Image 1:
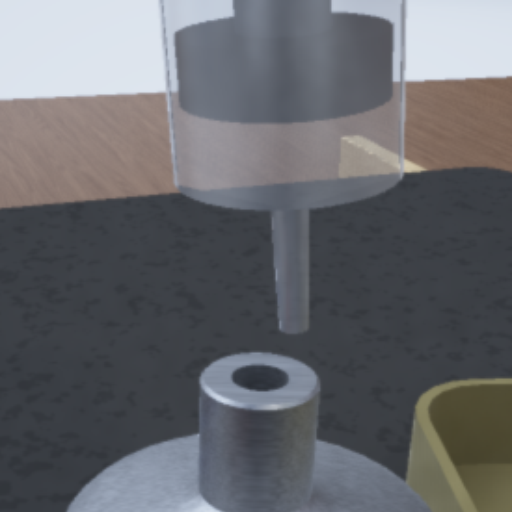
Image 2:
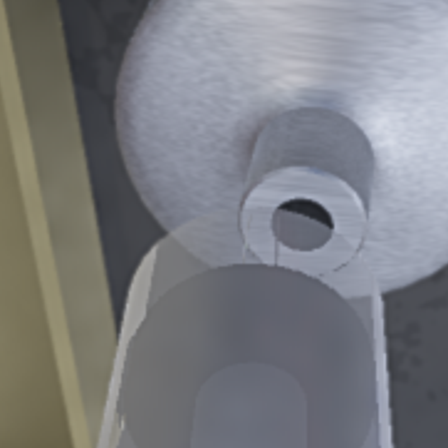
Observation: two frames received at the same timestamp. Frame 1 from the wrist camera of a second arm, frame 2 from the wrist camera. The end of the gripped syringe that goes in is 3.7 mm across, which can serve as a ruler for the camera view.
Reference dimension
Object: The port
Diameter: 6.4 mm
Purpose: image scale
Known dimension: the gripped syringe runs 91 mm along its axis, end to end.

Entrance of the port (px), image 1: (260, 377)
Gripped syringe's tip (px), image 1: (293, 327)
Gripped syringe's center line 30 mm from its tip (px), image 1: (282, 23)
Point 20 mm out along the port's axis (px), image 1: (268, 203)
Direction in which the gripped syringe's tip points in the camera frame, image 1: [0.05, 0.89, 0.46]
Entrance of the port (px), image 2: (302, 224)
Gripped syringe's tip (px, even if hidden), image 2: (263, 222)
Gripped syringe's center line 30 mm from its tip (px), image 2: (251, 410)
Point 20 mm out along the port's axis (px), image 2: (281, 335)
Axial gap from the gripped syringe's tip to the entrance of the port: 8 mm
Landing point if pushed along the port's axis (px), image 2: (273, 179)
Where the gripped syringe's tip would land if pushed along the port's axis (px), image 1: (289, 400)

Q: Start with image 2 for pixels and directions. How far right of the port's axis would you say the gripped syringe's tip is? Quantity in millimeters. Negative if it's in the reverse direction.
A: -4

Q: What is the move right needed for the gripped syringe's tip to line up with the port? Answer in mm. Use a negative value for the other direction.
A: 4

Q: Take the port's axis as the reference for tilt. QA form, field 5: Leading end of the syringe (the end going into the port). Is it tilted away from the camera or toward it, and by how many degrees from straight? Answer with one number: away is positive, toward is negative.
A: 2°

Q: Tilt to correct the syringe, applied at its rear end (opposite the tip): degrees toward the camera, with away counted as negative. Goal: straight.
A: -2°

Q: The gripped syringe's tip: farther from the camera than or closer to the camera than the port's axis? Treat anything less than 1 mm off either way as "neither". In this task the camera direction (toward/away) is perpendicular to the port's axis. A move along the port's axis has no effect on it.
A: Closer

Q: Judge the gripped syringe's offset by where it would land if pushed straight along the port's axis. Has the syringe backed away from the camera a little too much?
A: No

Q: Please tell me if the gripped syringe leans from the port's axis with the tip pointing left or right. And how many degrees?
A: Left, 5°

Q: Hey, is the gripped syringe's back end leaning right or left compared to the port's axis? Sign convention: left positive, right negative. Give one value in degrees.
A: -5

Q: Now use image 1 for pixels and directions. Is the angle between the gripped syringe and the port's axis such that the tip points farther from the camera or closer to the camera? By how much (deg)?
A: Farther, 1°
